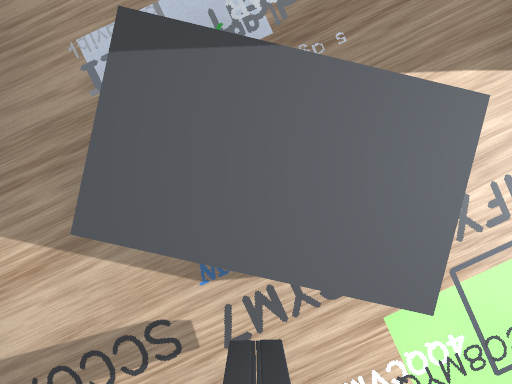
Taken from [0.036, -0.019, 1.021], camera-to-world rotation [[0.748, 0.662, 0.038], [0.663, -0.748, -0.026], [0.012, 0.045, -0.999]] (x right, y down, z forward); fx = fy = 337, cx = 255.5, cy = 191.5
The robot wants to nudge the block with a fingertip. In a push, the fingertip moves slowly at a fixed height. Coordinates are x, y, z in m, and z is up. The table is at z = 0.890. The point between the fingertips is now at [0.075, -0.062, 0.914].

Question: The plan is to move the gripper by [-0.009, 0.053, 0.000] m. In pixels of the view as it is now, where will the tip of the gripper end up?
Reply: [345, 215]

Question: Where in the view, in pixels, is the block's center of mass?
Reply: [273, 167]

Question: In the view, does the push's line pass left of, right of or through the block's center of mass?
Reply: Right of it

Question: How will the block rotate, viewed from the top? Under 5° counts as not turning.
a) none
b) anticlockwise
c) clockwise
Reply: b
